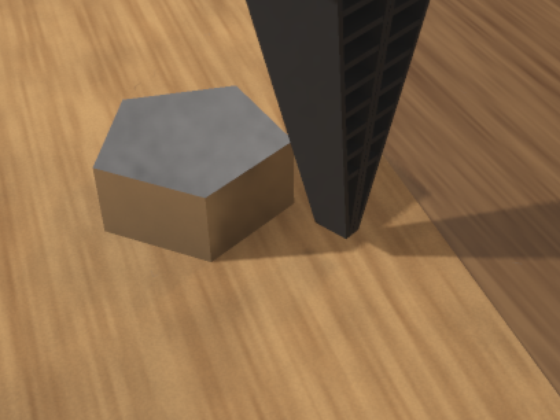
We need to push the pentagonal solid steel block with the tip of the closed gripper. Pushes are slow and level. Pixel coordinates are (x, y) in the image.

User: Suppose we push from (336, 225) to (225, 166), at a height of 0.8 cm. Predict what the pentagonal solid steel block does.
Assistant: It slides, and turns counterclockwise by about 15° (seen from above).
